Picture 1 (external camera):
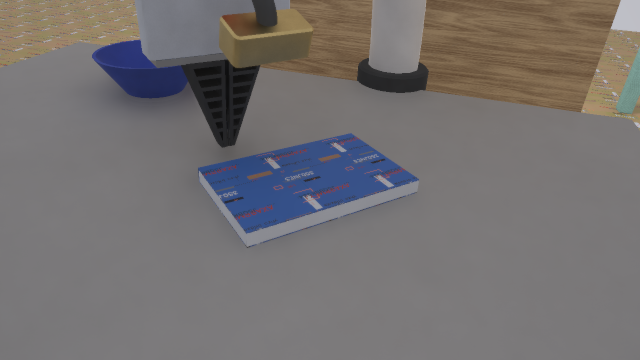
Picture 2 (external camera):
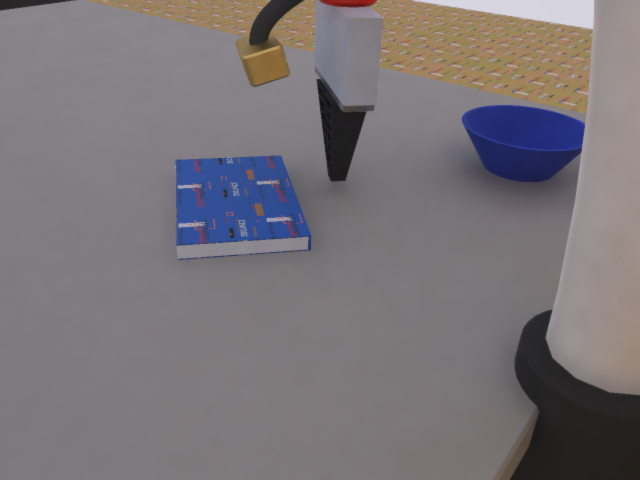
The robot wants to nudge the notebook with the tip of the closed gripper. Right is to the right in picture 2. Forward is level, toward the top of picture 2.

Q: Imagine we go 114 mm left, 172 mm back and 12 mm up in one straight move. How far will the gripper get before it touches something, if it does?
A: About 52 mm
